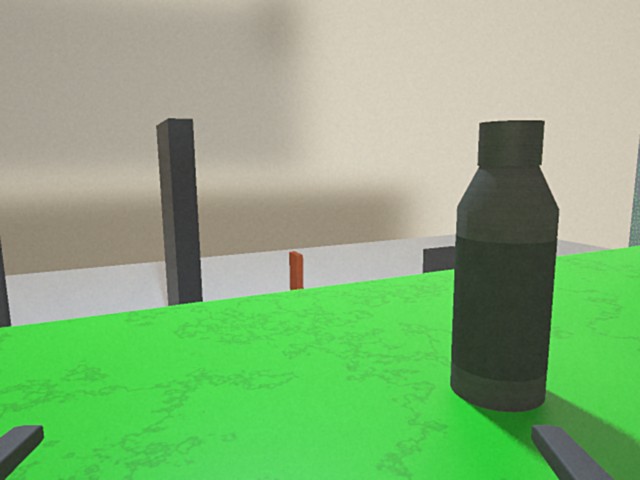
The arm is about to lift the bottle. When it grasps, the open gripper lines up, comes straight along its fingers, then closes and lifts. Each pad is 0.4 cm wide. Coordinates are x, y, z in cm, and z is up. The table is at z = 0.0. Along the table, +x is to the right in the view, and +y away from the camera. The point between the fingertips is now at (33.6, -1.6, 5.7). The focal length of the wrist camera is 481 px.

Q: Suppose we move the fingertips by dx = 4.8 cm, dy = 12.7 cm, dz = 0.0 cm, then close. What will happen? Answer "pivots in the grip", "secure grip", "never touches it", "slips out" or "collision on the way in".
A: collision on the way in

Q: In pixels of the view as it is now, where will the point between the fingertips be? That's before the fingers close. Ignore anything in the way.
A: (403, 281)

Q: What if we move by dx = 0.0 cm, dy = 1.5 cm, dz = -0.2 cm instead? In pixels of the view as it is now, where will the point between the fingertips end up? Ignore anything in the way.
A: (289, 405)

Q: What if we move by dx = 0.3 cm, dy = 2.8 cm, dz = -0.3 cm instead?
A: (304, 384)

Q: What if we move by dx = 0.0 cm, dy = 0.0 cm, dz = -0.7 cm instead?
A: (285, 460)

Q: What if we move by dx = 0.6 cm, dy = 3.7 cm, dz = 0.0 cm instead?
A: (315, 361)
